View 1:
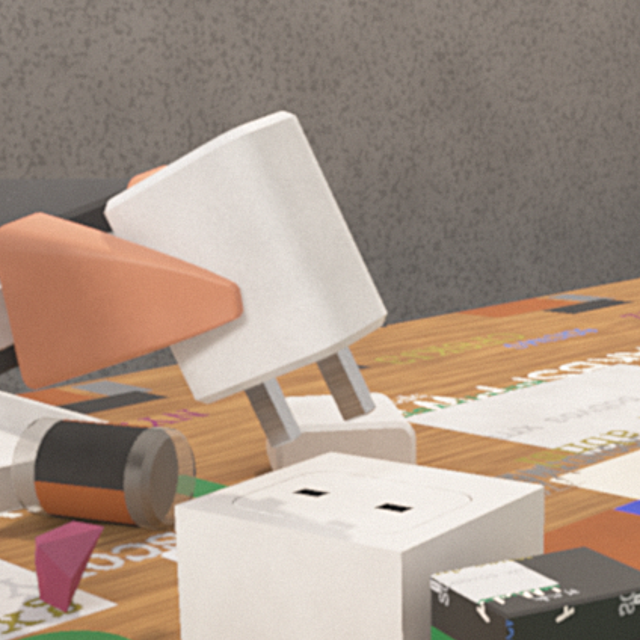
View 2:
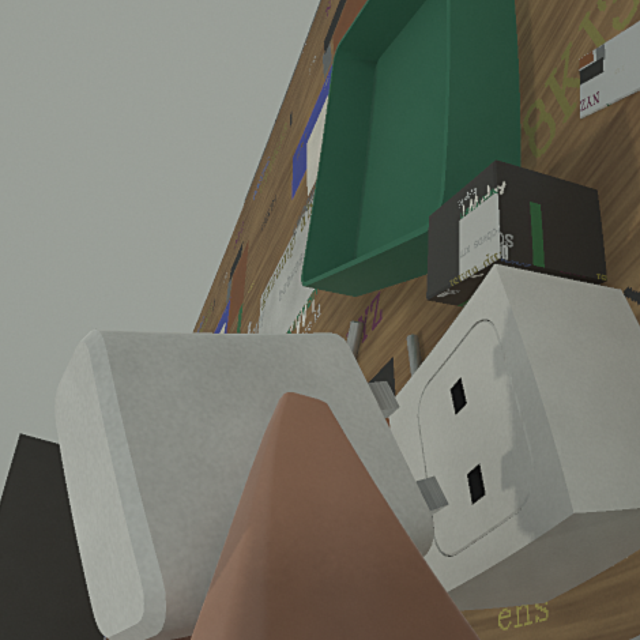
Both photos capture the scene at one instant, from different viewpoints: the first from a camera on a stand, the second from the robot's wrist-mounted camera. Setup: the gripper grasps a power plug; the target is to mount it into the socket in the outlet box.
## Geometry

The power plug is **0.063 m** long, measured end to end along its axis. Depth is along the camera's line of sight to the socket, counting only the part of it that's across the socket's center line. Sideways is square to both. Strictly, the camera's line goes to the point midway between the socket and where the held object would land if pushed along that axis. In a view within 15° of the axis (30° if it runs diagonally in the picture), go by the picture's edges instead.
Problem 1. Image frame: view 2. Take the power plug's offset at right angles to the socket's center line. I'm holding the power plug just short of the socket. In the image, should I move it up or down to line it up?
up
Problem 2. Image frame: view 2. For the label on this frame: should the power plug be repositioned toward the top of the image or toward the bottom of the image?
Top
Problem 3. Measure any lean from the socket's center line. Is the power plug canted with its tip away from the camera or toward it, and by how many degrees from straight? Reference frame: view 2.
Tip away from the camera, 21°
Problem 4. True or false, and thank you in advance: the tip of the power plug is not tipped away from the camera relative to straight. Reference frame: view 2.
False
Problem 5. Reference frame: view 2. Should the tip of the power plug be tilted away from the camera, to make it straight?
No
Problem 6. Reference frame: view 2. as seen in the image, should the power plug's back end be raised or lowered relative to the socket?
it should be raised.
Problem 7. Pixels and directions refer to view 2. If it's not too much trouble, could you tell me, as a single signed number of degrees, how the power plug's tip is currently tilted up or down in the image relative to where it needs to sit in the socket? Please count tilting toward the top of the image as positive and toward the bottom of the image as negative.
+12°
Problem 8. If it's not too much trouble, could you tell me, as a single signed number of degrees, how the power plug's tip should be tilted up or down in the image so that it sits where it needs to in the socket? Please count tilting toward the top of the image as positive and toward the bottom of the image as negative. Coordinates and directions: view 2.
-12°
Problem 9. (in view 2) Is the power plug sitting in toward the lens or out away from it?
in
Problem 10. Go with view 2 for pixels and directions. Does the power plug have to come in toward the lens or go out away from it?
out
